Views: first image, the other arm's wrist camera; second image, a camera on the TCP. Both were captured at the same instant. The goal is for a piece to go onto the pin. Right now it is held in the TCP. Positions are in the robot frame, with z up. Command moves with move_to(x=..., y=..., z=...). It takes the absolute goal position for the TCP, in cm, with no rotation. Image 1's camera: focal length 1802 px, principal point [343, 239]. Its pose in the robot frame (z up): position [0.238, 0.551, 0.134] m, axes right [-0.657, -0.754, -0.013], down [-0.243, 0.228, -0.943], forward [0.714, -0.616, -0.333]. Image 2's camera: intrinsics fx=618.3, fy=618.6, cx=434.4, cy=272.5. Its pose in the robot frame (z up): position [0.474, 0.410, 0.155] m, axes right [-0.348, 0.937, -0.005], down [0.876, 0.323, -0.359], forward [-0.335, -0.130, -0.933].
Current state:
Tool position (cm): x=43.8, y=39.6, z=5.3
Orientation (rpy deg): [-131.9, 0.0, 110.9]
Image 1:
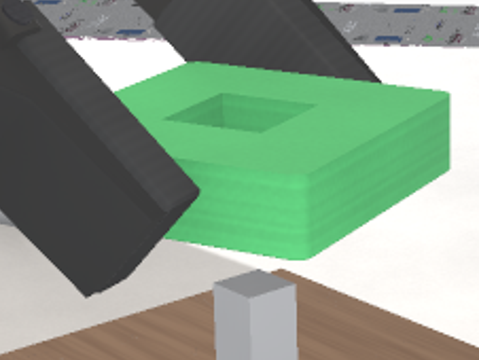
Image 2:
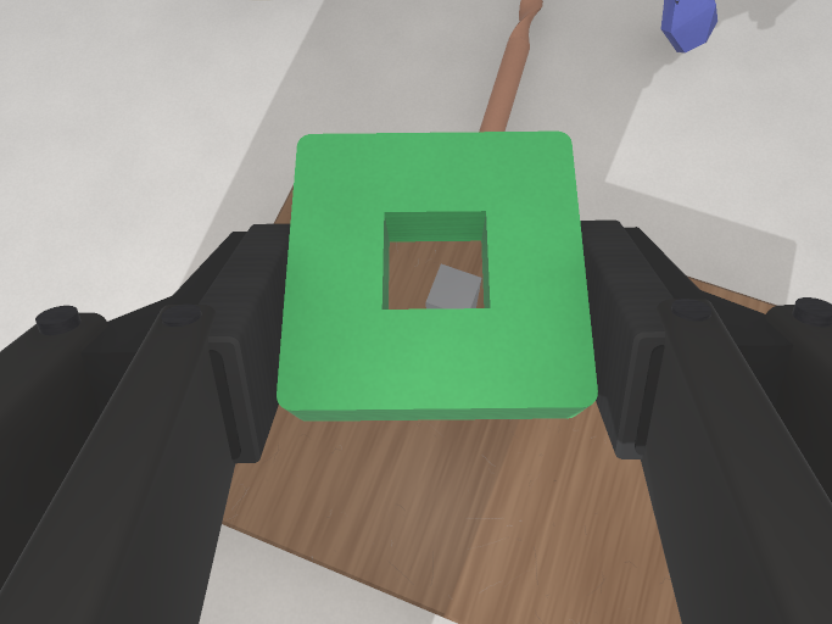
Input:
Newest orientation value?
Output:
[-131.9, 0.0, 110.9]
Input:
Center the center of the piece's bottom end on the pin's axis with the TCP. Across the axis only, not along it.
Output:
move_to(x=43.3, y=39.8, z=5.3)
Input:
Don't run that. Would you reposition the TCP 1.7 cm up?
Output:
move_to(x=43.8, y=39.6, z=7.0)
